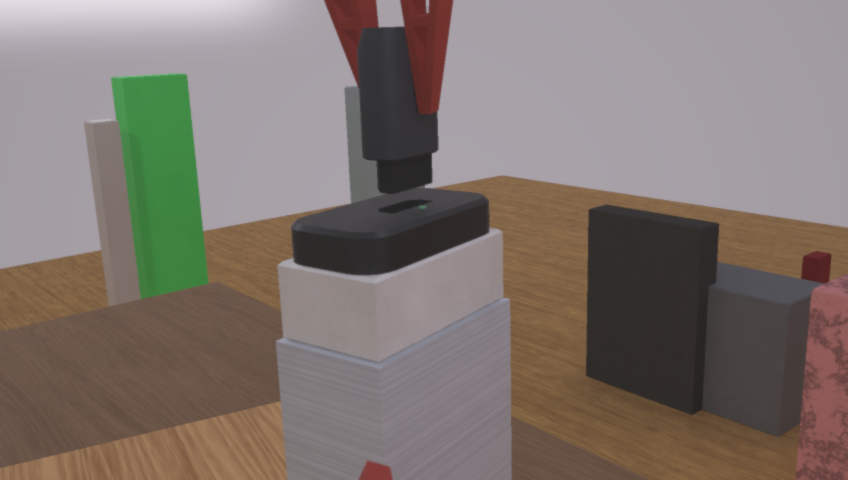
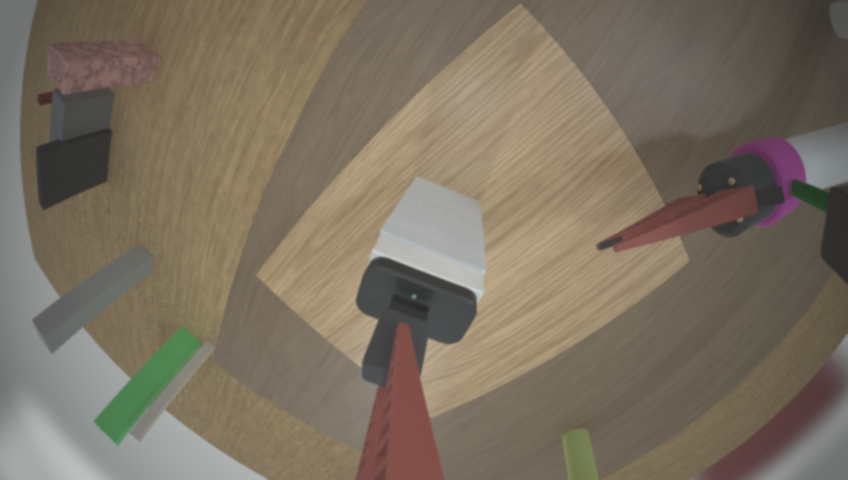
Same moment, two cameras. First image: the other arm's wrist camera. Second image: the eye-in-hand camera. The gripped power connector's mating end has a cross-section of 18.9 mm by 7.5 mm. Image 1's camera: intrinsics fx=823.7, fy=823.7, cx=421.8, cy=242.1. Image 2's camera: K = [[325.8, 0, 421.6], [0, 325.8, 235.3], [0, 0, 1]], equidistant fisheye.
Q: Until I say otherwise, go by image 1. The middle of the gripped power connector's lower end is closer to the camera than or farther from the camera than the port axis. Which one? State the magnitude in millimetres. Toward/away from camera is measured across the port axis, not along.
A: Farther, 0.1 mm

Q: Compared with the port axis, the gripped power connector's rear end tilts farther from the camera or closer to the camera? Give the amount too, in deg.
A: 0°

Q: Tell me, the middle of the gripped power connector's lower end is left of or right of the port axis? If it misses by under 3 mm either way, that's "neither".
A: neither

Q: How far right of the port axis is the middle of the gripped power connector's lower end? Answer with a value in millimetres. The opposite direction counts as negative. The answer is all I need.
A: 0.1

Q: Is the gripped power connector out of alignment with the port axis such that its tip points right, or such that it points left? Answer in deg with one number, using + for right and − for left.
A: 0
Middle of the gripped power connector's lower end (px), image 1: (402, 187)
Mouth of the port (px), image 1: (403, 205)
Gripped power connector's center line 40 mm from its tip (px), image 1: (396, 43)
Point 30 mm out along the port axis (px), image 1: (398, 99)
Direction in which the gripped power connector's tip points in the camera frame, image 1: [0.03, 0.97, 0.25]
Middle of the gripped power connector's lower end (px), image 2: (407, 312)
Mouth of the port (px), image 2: (409, 306)
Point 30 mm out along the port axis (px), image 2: (397, 346)
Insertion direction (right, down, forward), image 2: [0.14, -0.40, 0.91]
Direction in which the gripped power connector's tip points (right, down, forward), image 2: [0.14, -0.40, 0.91]
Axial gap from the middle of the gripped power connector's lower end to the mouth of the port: 5.3 mm
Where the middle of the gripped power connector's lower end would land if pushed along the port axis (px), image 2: (409, 306)
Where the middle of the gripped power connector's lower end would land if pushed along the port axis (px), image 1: (403, 205)
